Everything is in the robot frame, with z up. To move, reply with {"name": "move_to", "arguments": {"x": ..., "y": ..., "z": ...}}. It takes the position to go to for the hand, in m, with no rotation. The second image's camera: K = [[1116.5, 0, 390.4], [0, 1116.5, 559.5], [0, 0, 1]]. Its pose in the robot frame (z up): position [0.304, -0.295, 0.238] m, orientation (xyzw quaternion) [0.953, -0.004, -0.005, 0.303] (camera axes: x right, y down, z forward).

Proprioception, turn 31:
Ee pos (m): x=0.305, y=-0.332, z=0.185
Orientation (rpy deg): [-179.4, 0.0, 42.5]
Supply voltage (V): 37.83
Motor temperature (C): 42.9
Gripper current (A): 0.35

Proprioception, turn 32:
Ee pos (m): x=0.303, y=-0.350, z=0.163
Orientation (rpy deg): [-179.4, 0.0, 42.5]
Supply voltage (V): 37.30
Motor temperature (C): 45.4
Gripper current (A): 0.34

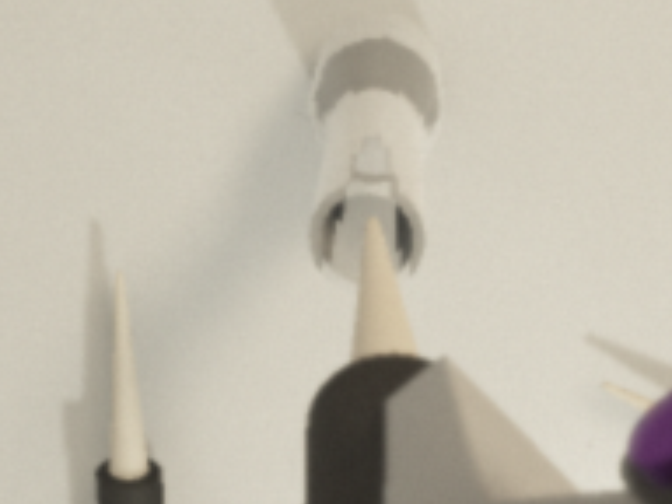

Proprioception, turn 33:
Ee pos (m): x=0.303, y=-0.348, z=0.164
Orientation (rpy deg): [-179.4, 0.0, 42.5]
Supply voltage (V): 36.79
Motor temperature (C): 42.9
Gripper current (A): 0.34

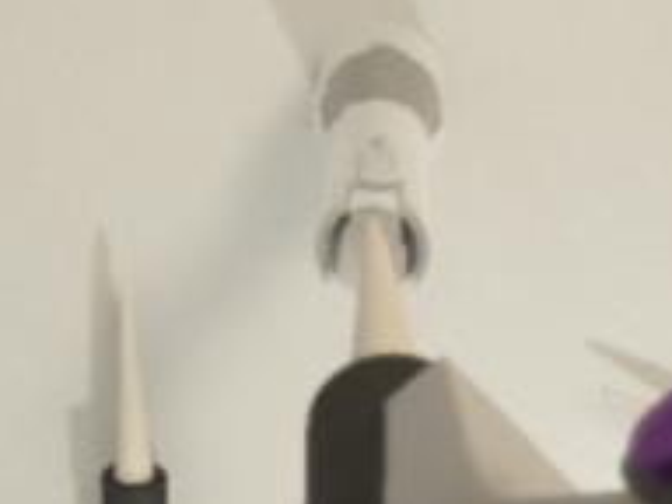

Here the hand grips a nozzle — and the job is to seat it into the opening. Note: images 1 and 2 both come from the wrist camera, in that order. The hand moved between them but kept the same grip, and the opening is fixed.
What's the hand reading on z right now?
0.164 m
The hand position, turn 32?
x=0.303, y=-0.350, z=0.163
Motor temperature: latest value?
42.9 C
